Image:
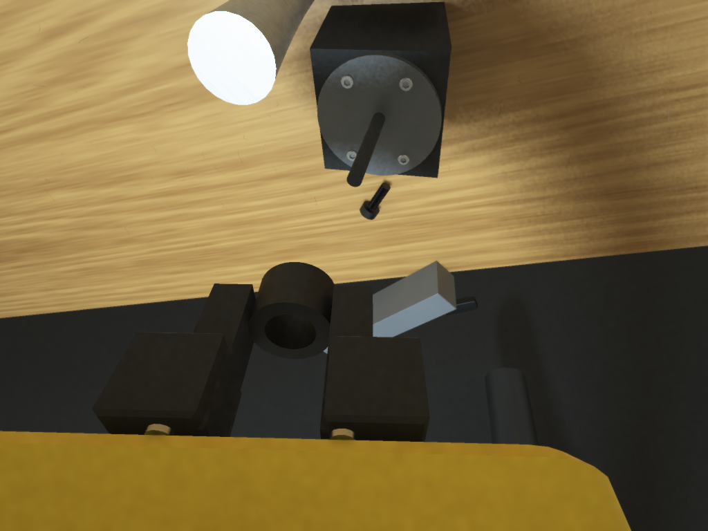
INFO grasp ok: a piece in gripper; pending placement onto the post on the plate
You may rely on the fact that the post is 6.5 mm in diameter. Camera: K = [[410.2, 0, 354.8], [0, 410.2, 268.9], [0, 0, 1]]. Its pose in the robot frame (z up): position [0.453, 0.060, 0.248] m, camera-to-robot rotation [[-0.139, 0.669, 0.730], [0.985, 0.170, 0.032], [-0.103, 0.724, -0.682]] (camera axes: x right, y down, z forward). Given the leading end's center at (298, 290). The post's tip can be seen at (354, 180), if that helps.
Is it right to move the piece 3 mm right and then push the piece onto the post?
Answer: Not yet. Swing the piece's rear end 8° left and 11° away from the camera, pivoting on its leading end. Then make that move, and guide it straight on.
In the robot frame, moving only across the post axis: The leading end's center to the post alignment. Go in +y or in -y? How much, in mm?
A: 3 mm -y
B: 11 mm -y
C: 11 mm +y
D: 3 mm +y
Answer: D
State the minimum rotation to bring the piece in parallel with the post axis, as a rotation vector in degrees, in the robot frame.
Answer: [10, 9, 1]
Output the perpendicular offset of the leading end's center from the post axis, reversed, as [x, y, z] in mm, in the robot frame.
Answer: [0.5, 3.3, 0.4]
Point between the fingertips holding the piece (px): (295, 302)
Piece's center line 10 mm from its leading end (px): (294, 313)
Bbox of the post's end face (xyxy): [346, 173, 361, 186]
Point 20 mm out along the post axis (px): (342, 209)
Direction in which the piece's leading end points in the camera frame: [0.03, -0.64, 0.77]
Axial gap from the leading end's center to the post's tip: 63 mm
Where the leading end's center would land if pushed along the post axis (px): (346, 177)
